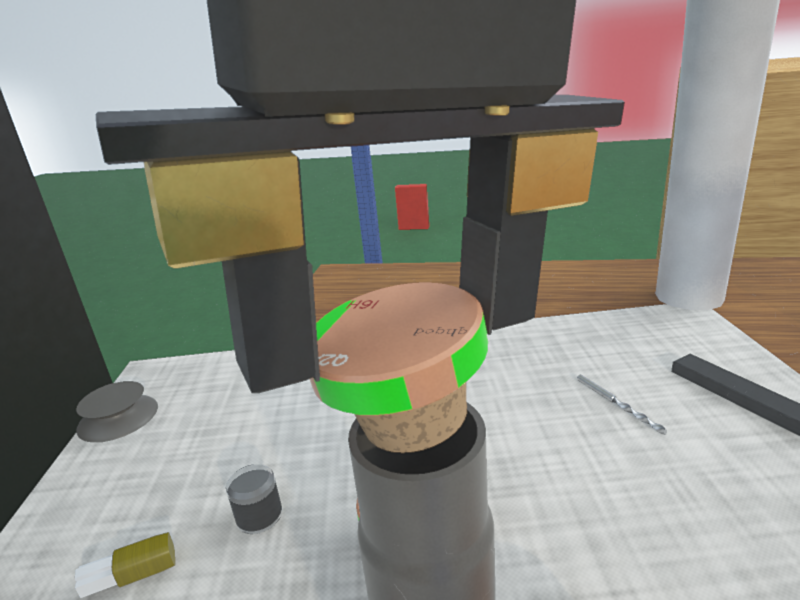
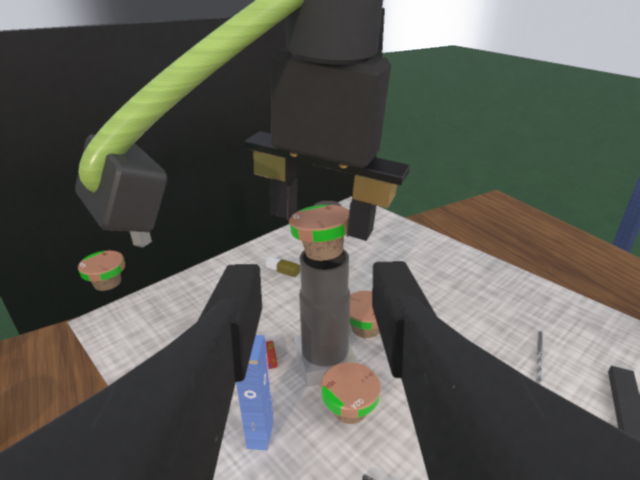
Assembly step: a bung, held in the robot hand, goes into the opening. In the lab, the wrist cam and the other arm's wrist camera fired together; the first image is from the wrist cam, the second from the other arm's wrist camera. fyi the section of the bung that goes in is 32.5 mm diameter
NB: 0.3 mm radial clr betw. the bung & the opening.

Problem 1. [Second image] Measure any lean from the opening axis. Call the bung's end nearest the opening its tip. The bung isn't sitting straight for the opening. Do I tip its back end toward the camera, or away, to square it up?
Toward
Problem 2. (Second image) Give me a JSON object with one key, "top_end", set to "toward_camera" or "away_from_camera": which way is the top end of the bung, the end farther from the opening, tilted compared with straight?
{"top_end": "away_from_camera"}
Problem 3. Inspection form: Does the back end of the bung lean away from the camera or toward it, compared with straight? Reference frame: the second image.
The back end leans 6° away from the camera.
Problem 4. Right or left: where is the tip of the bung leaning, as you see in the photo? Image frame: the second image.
right
